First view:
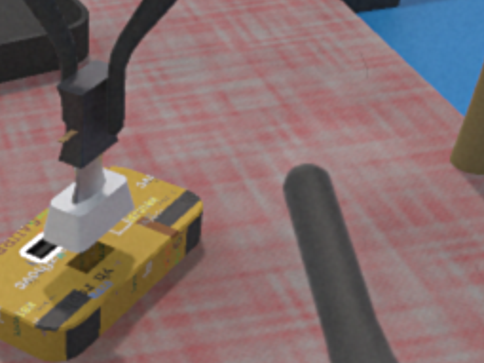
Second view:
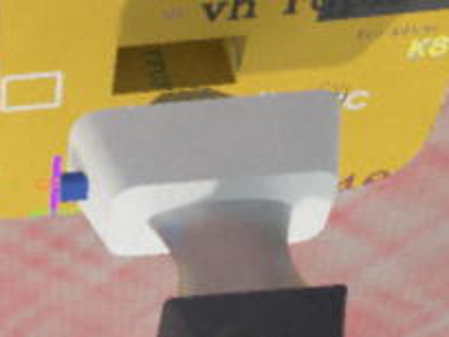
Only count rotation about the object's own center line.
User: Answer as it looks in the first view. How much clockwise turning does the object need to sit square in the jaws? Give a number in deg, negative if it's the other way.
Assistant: -15

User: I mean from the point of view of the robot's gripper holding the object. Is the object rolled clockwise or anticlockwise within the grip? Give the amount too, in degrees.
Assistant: Clockwise, 15°

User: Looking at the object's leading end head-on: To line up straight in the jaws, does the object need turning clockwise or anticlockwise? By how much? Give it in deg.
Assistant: Clockwise, 15°

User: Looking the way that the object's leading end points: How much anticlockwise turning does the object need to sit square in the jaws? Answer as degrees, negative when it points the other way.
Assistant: 15
